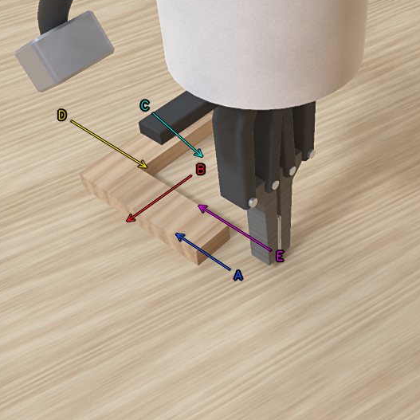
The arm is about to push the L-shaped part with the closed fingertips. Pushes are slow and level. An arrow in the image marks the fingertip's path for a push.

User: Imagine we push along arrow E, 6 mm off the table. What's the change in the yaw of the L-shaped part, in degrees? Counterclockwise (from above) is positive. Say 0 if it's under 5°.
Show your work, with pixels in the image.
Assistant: The push goes from (270, 250) to (199, 205).
In the image, it goes mostly left.
The center of mass is at (157, 177).
The push's line passes through the center of mass.
Pushing left, through the center of mass, slides it with almost no turn.
Answer: 0
